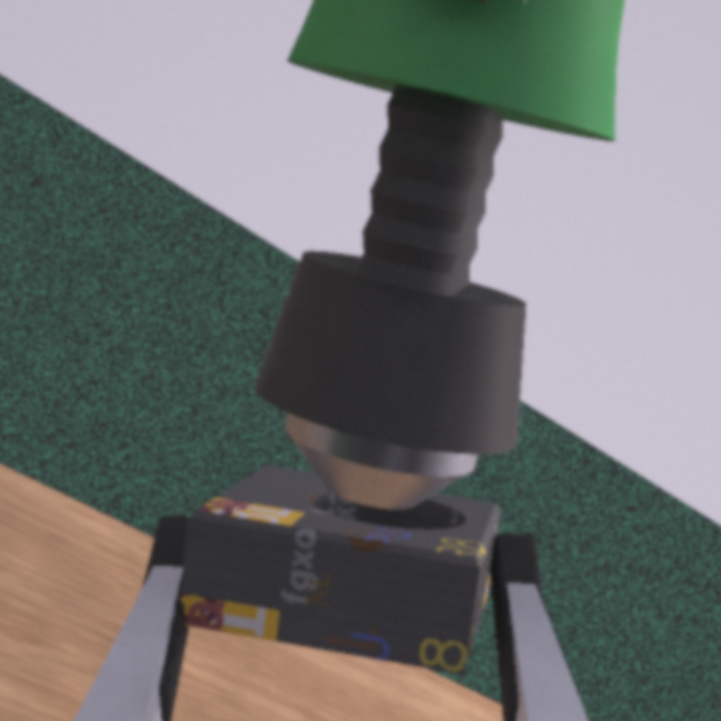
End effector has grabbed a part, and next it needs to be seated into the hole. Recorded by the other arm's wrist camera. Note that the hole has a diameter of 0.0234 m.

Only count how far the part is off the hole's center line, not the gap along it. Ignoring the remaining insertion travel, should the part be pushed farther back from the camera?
Yes.

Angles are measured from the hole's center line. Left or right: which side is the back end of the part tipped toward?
Right

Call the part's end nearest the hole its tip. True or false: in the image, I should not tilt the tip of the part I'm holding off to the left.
True

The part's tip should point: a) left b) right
b

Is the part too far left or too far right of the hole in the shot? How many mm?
Left, 2.5 mm

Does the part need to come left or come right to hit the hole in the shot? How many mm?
Right, 2.5 mm

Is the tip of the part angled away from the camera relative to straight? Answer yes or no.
yes
